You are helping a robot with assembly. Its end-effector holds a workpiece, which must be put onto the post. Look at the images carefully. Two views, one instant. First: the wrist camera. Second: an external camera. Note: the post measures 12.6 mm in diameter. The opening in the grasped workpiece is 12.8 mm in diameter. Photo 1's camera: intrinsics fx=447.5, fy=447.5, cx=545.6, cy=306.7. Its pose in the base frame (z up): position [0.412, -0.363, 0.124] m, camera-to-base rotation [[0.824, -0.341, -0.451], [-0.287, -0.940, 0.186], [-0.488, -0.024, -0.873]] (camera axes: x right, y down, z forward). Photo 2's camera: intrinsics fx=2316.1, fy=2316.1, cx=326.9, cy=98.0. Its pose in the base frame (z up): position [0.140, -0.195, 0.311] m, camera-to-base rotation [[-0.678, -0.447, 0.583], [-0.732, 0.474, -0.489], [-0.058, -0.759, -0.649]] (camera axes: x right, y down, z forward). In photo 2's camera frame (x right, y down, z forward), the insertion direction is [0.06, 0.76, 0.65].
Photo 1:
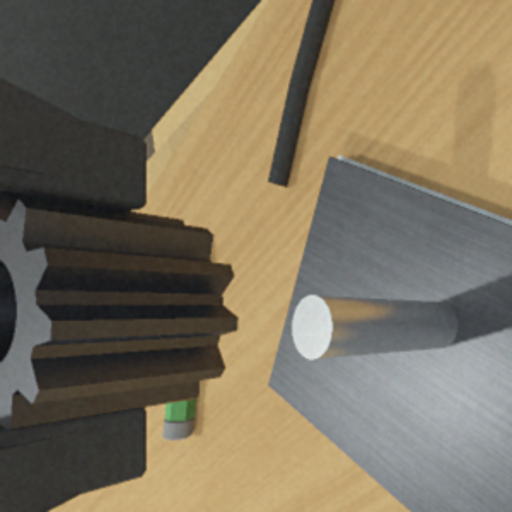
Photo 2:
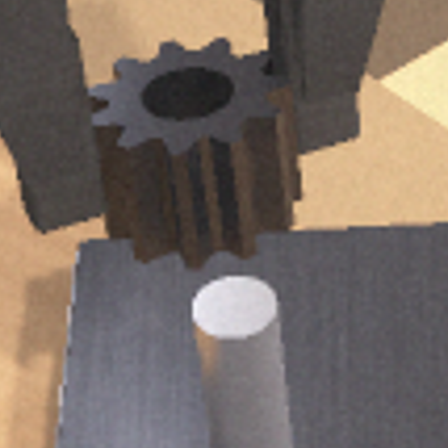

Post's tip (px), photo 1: [311, 327]
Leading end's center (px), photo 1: [179, 310]
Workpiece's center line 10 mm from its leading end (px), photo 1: [95, 310]
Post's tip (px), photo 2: [234, 306]
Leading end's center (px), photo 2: [202, 207]
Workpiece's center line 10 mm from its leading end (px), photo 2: [195, 149]
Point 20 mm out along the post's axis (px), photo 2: [222, 206]
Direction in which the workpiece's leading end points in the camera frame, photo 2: [0.08, 0.83, 0.56]
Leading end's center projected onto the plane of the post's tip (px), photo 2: [216, 315]
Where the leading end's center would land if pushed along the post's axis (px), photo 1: [310, 312]
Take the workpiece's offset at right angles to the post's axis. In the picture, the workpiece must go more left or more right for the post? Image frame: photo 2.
More right
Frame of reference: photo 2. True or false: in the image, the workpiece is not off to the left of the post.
False
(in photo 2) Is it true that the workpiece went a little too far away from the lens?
No
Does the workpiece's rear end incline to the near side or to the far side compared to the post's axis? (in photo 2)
Far side
